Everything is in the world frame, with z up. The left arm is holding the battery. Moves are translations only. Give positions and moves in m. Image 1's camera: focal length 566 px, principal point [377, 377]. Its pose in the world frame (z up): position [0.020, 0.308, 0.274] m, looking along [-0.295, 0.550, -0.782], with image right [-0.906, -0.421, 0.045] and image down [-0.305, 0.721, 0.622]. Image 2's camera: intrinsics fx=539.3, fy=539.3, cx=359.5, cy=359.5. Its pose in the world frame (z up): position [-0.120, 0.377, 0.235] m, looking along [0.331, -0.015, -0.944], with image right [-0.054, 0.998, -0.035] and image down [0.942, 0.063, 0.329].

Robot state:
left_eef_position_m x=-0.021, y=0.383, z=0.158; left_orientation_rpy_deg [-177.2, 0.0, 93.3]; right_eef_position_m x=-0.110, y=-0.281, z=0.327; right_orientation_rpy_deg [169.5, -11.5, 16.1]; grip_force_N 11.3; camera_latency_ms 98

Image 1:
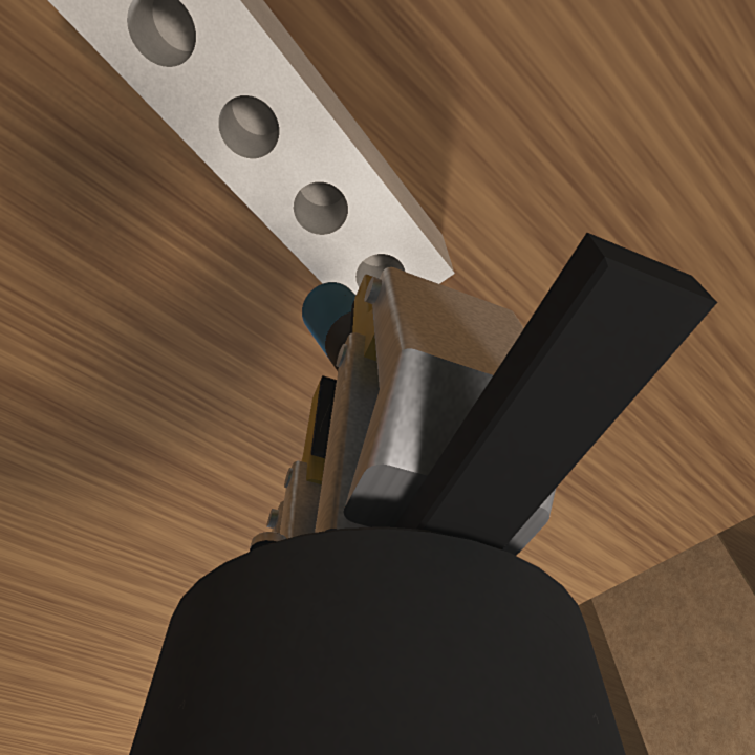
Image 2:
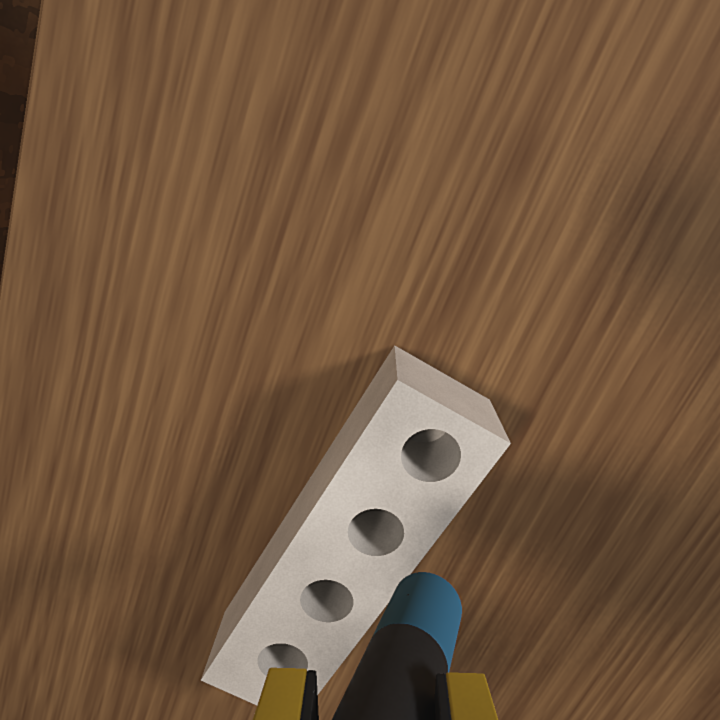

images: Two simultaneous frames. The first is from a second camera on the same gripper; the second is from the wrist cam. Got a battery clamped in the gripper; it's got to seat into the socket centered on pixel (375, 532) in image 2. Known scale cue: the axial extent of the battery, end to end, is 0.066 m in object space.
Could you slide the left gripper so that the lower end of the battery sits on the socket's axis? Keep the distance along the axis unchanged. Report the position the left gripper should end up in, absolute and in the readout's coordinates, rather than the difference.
x=-0.011, y=0.370, z=0.158
